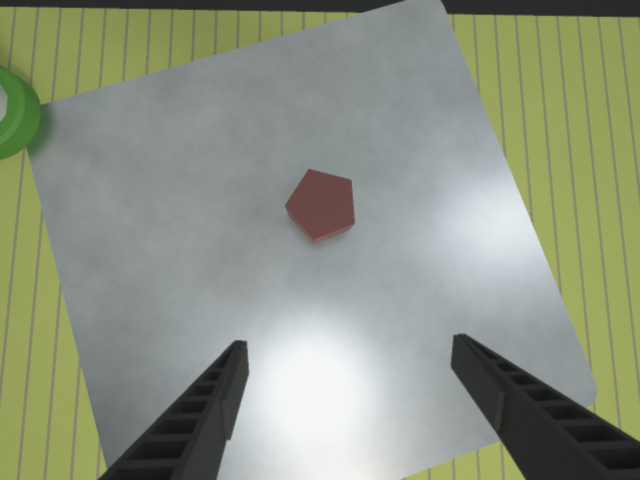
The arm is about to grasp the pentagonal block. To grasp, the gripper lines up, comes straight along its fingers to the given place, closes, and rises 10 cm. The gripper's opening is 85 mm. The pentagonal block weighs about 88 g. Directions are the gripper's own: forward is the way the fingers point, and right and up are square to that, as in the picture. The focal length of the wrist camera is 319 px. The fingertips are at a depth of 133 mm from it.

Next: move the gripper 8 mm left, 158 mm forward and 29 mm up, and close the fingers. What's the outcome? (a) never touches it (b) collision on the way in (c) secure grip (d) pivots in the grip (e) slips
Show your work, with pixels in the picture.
Open fingertips: (270, 220) and (367, 218)
Their height above the table: 25 mm
Way in: clear.
The fingers overlap it by 21 mm from their tips.
Width at the pads: 55 mm
Once gripped, the pads press on it about 20° from head-on.
Weight: about 88 g
Center of mass: (321, 208)
The pads can hold that.
Answer: c
